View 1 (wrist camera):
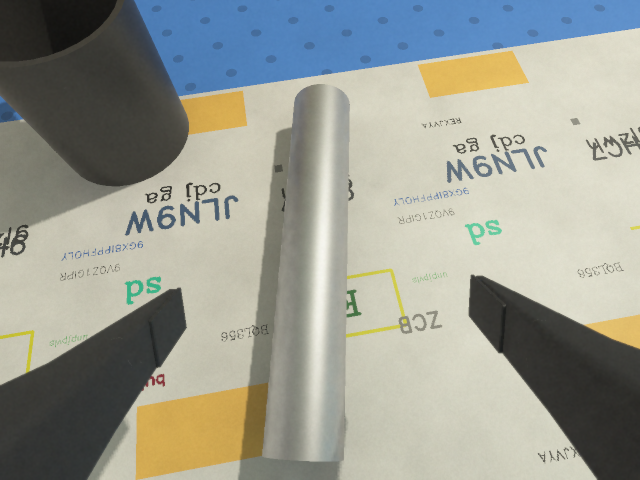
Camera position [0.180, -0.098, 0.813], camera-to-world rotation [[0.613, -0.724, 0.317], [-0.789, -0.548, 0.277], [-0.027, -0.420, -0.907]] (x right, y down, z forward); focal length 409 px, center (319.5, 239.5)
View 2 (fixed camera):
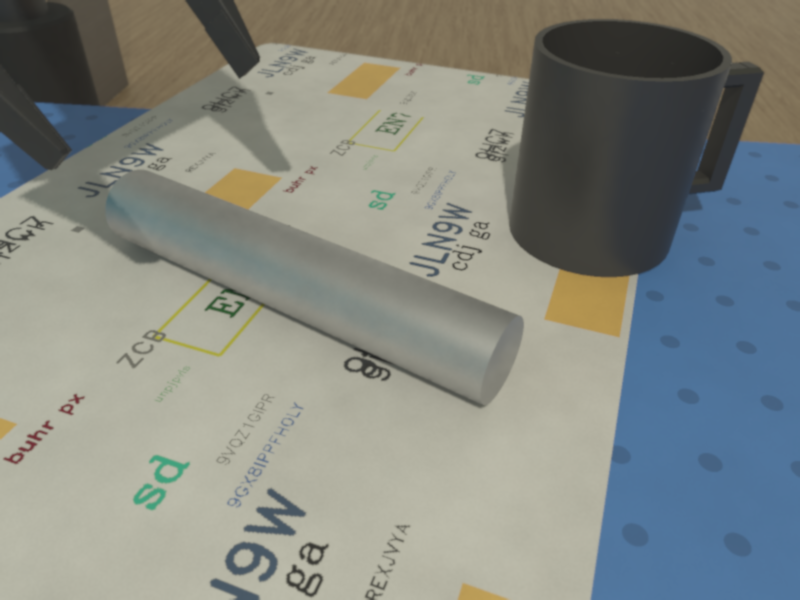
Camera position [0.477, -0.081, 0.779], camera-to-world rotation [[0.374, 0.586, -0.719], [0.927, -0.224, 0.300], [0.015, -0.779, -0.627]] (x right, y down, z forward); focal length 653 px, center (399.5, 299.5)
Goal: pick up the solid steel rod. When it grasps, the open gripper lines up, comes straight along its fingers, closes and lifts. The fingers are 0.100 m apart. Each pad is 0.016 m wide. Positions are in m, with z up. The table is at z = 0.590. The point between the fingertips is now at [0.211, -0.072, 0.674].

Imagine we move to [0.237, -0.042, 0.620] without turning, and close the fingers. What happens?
It slips out of the fingers as they lift.

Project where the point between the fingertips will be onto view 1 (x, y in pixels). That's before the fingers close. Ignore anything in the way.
[311, 258]
